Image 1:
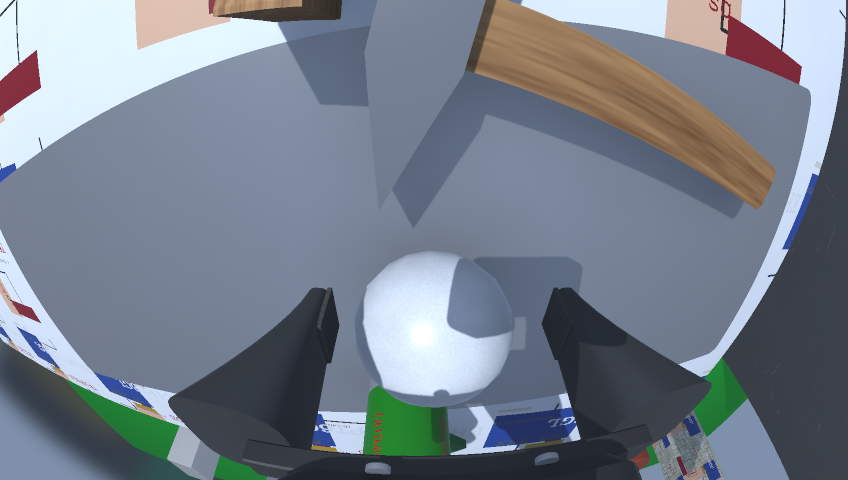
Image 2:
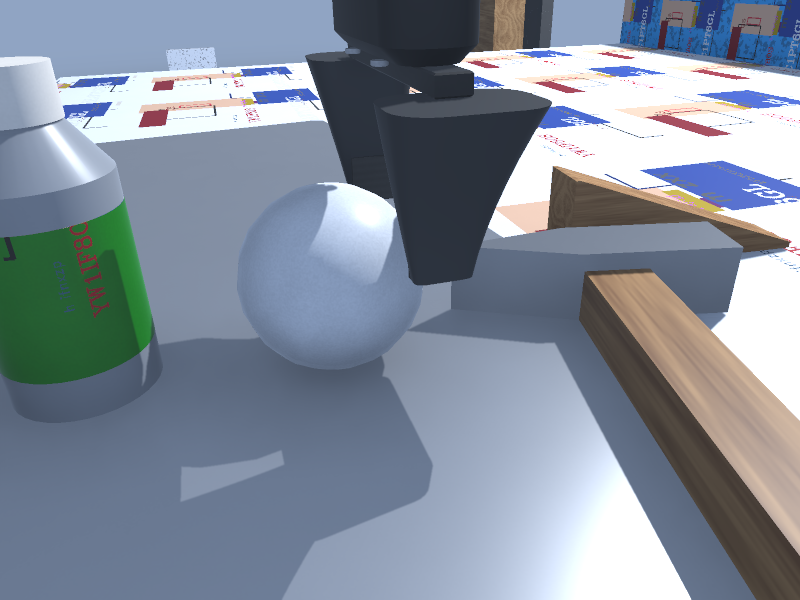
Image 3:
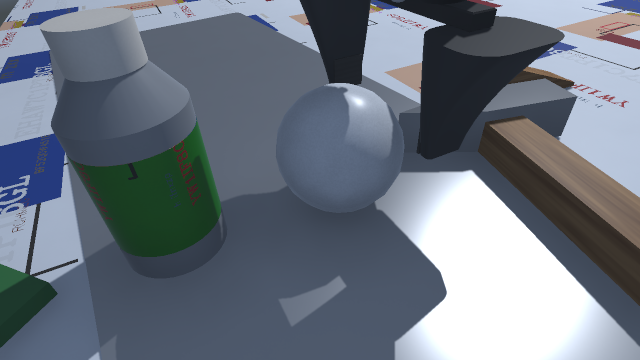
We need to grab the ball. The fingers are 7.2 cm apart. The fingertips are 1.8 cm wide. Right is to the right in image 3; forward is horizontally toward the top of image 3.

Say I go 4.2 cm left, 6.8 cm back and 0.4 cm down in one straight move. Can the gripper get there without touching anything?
No
